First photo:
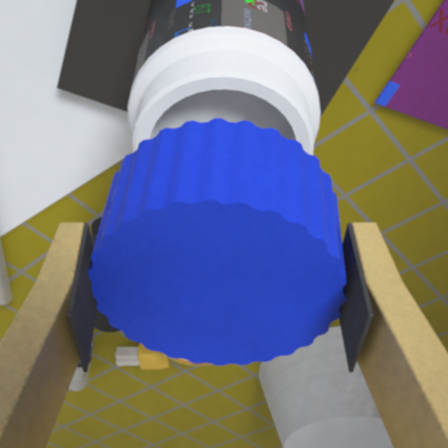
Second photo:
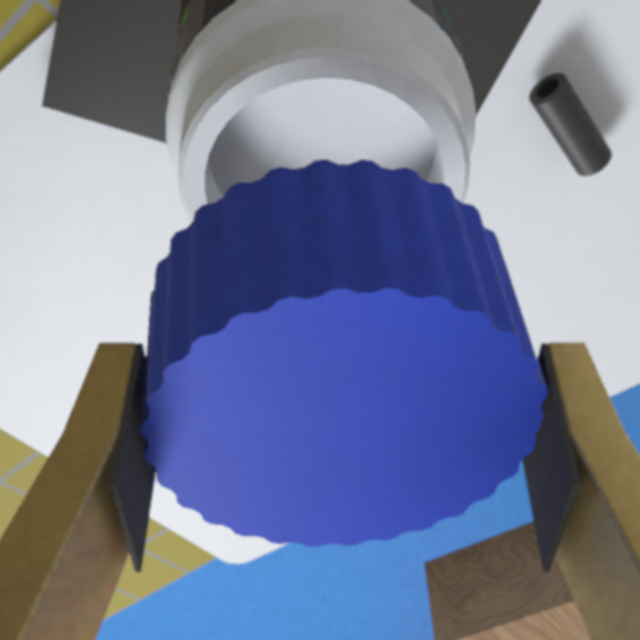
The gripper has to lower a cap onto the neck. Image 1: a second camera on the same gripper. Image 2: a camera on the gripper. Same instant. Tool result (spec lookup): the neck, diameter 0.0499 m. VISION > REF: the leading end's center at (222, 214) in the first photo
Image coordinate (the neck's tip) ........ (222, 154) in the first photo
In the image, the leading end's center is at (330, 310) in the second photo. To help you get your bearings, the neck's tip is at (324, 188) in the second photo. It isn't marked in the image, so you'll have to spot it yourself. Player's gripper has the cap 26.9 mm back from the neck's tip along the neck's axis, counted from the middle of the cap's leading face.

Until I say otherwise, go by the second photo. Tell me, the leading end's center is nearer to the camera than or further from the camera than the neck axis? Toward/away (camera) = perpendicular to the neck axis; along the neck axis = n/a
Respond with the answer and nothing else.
Further

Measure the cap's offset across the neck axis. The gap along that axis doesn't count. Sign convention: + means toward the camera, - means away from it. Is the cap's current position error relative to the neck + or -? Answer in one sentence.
The error is -.
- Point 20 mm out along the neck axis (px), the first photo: (221, 203)
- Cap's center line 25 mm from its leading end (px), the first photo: (215, 294)
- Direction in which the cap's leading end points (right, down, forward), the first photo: [0.08, -0.73, 0.68]
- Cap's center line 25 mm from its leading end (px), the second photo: (345, 437)
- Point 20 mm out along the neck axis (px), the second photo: (330, 265)
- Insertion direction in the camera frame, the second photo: [-0.04, -0.74, 0.67]
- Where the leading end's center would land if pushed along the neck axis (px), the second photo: (323, 203)
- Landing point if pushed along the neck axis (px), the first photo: (223, 145)

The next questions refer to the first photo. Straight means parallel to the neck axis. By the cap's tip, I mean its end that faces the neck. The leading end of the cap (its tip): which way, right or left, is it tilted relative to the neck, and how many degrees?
Right, 2°

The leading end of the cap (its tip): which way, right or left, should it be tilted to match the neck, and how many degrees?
Left, 2°
